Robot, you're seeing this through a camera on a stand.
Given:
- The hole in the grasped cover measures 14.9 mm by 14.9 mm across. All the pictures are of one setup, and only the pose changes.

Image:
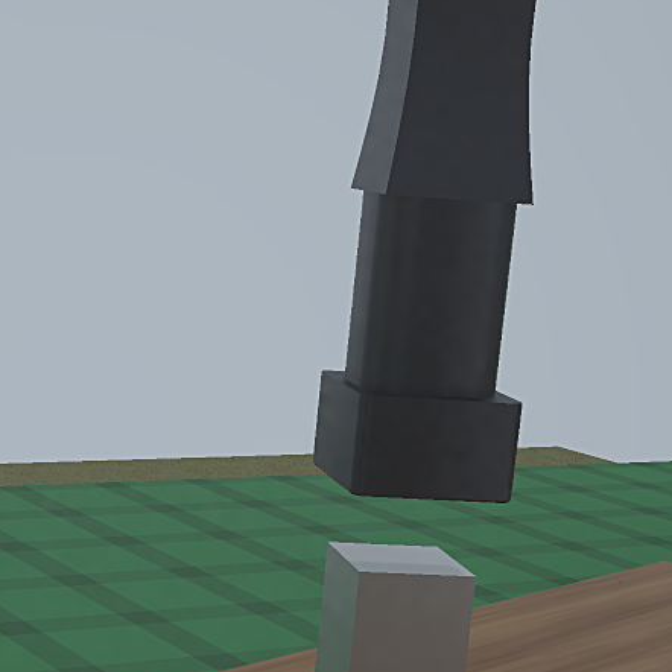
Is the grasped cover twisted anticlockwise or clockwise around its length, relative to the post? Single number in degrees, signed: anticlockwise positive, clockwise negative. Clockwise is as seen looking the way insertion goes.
0
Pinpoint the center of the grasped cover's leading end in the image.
(408, 482)
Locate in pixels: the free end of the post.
(399, 558)
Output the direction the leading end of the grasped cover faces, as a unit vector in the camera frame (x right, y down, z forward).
[-0.07, 0.98, 0.17]

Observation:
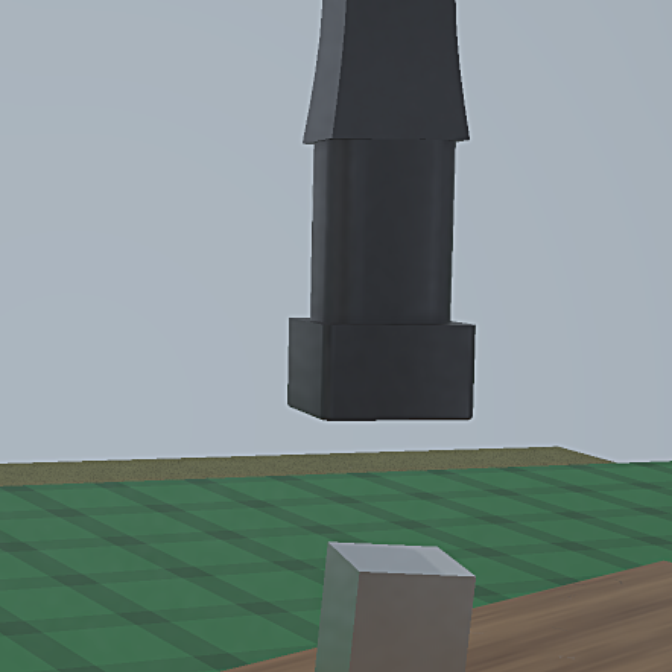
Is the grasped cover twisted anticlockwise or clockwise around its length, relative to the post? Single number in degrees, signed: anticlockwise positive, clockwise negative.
0
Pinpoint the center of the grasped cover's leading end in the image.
(377, 412)
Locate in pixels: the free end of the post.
(399, 558)
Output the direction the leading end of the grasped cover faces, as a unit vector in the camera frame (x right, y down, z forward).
[-0.01, 0.99, 0.10]

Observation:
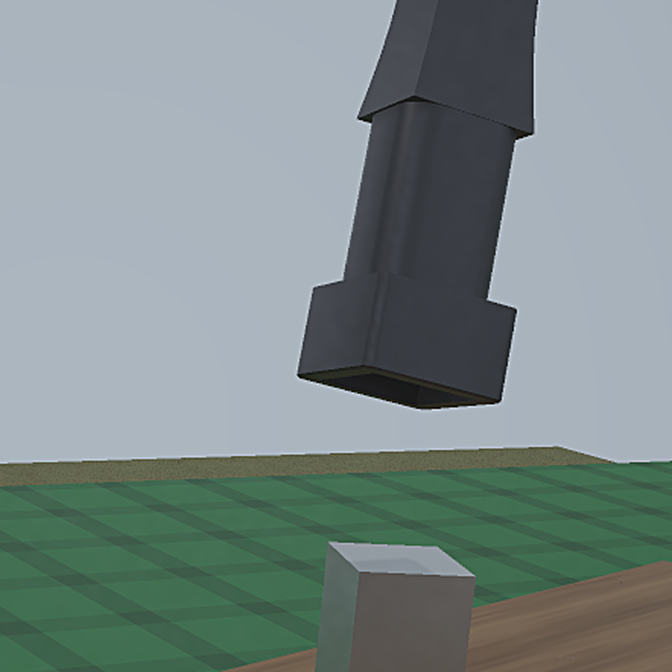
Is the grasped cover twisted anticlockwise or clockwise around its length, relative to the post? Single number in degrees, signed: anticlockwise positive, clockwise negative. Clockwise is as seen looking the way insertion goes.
11
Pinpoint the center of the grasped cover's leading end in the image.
(395, 390)
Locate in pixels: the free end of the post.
(399, 558)
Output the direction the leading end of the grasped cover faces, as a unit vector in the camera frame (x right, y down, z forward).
[-0.20, 0.97, -0.11]

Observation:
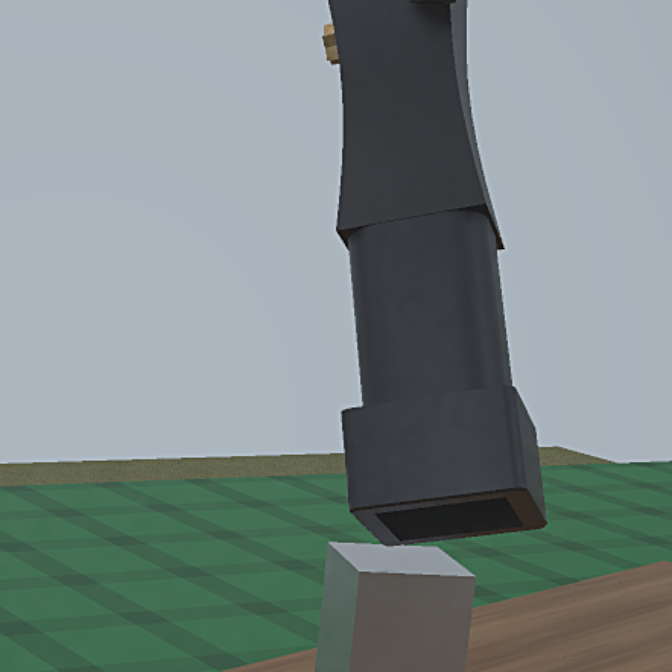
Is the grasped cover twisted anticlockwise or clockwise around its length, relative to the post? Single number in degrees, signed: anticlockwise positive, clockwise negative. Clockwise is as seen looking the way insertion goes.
-29
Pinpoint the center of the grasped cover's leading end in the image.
(450, 520)
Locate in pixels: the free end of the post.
(399, 558)
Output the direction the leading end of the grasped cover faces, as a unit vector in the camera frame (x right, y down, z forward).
[0.03, 0.95, -0.31]

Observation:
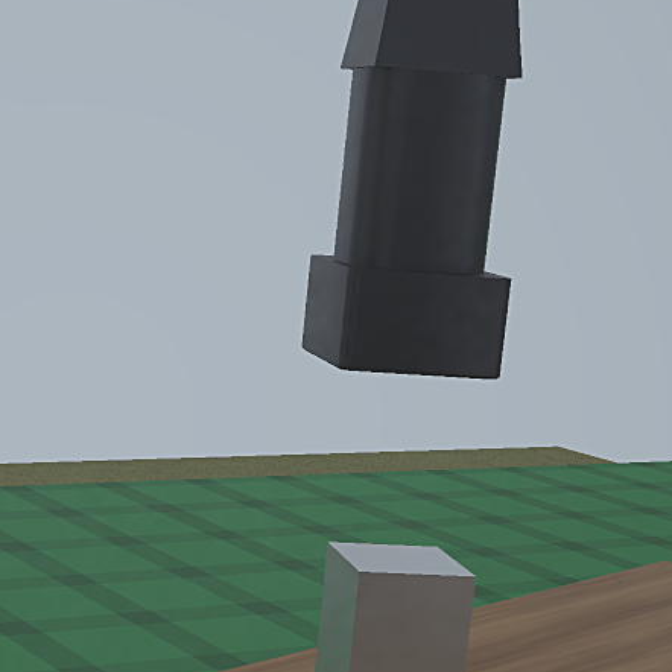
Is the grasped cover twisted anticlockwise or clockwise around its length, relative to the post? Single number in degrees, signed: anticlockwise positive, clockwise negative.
0
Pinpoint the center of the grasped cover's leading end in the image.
(397, 363)
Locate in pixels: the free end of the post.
(399, 558)
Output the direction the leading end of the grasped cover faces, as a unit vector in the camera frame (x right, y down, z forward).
[-0.08, 0.98, 0.16]

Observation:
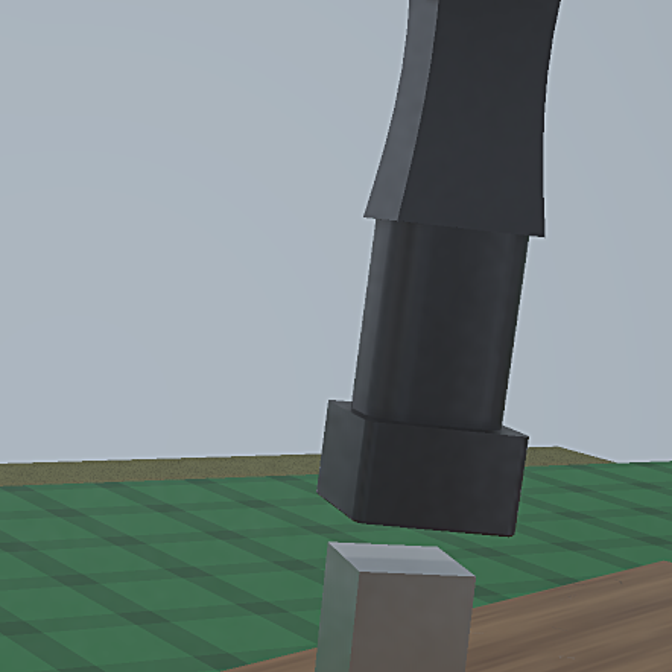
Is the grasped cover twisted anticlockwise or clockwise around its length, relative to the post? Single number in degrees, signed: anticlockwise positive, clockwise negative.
-1
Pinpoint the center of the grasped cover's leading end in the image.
(411, 514)
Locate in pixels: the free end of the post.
(399, 558)
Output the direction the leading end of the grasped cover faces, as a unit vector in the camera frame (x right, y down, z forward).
[-0.11, 0.99, 0.13]

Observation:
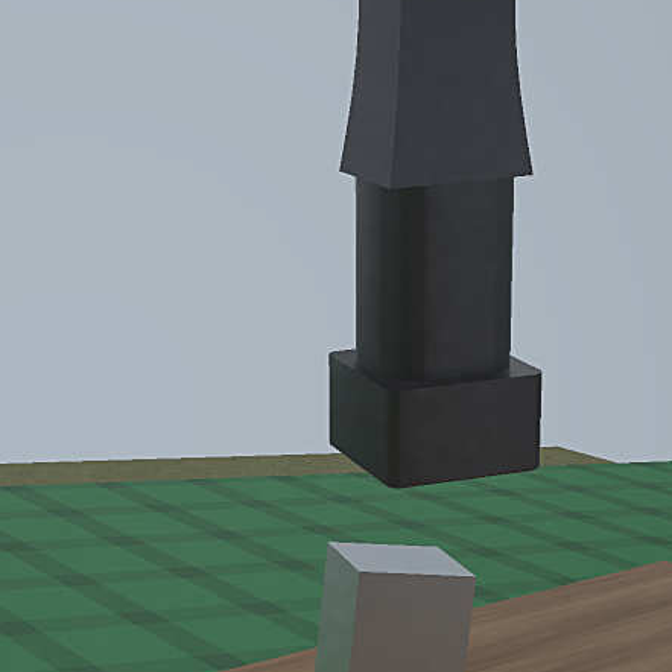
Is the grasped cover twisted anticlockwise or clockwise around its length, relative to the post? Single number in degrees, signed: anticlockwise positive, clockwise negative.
8
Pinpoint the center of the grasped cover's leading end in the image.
(431, 456)
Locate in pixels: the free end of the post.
(399, 558)
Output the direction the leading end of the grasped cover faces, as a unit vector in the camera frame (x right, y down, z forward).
[0.05, 0.96, 0.29]

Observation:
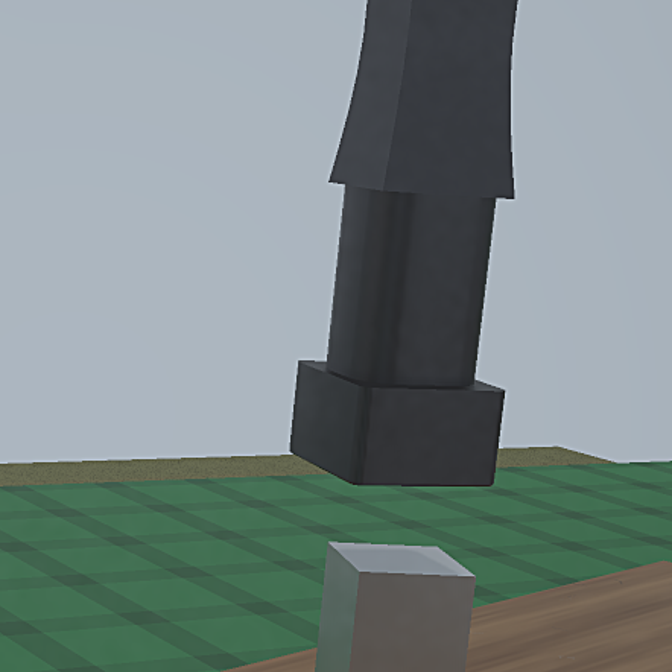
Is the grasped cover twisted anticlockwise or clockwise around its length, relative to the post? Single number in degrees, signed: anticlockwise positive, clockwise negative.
10
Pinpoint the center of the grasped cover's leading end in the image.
(388, 468)
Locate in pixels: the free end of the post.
(399, 558)
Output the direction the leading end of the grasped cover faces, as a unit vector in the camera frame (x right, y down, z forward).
[-0.08, 0.98, 0.18]
